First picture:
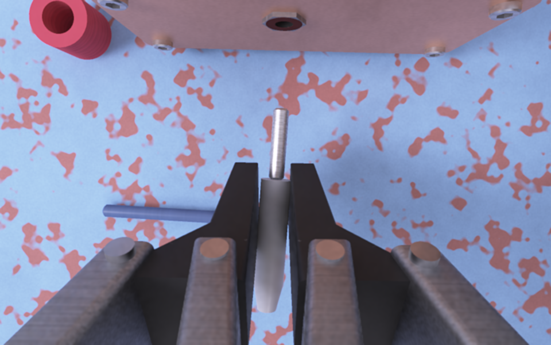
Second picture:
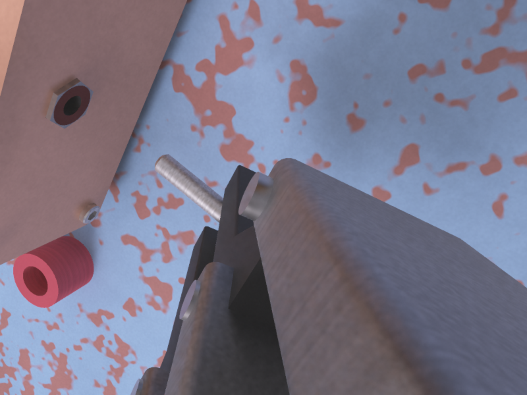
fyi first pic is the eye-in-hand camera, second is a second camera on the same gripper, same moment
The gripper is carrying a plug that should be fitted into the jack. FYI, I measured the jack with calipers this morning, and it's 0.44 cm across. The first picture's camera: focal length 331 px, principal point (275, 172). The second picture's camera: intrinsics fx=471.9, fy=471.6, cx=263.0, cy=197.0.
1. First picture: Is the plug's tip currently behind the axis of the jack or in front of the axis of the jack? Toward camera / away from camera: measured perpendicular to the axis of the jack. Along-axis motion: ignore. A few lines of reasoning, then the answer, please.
The first picture: tip at (281, 108), jack at (284, 24)
The second picture: tip at (160, 160), jack at (72, 105)
Let g be the gap along the axis, d the offset away from the first picture's camera, and s the offset to the right in the first picture
s ≈ -0.1 mm
In the first picture it looks 19.3 mm out along the axis: 0.94 g + 0.33 d = 19.3
In the second picture it looks -1.5 mm across the axis (down is positive): -0.54 d - 0.84 s = -1.5
Solving: g = 19.5 mm, d = 2.9 mm
Final answer: behind
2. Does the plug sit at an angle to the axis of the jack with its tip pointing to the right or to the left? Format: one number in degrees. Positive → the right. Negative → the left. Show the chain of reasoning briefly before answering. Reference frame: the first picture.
Tip at (281, 108)
50 mm back along its center line: (267, 299)
If it were straight, that would be at (276, 299)
The difference has a component of 9.0 px to the left
At about 3.78 px/mm, that's 9.0 / 3.78 = 2.4 mm
Its back end leans asin(2.4 / 50) = 3° that way, so its tip points to the right
Final answer: 3
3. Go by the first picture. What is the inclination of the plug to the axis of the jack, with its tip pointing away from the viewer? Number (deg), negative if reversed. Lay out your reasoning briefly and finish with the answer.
Tip at (281, 108)
50 mm back along its center line: (267, 299)
If it were straight, that would be at (276, 299)
The difference has a component of 0.4 px toward the viewer
At about 1.77 px/mm, that's 0.4 / 1.77 = 0.2 mm
Its back end leans asin(0.2 / 50) = 0° that way
Final answer: 0
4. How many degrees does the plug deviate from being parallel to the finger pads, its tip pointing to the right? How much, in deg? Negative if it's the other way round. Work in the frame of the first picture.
3
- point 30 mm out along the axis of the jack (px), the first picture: (280, 150)
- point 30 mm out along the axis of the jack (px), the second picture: (195, 197)
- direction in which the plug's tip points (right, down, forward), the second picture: [-0.78, -0.62, 0.14]
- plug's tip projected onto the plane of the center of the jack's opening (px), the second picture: (83, 104)
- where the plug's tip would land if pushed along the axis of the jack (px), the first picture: (283, 28)
